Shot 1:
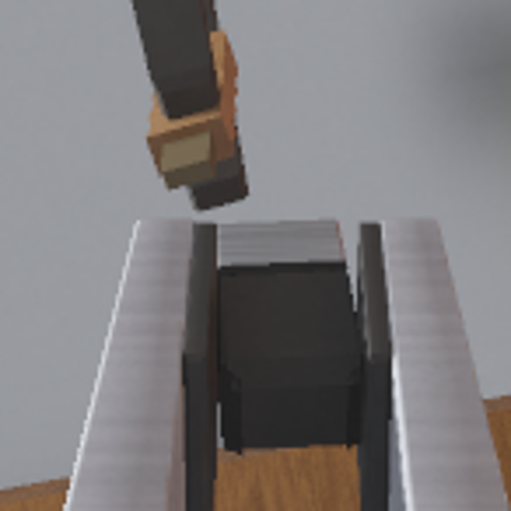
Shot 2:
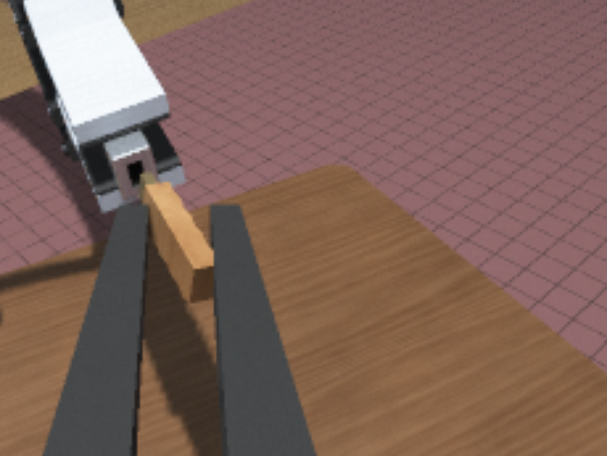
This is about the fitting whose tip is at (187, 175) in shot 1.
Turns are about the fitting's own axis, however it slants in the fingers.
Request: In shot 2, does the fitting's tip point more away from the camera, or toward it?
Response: away

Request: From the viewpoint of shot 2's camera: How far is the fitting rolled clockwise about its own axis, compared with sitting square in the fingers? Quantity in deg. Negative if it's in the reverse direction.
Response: 6
